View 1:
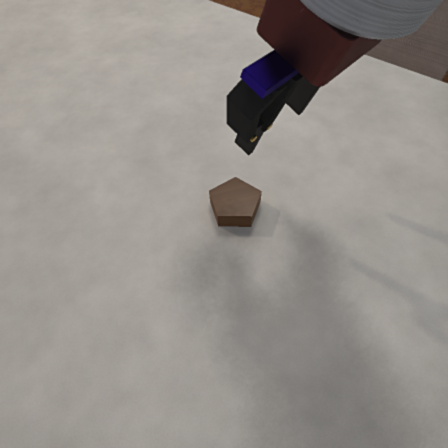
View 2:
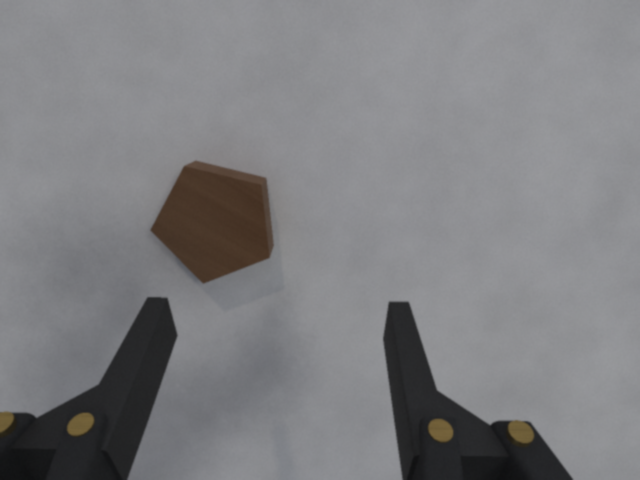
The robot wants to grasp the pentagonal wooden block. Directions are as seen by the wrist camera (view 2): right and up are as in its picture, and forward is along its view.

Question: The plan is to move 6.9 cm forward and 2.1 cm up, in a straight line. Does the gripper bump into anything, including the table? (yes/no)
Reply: yes

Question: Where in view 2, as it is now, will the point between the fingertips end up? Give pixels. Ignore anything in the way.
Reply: (294, 239)
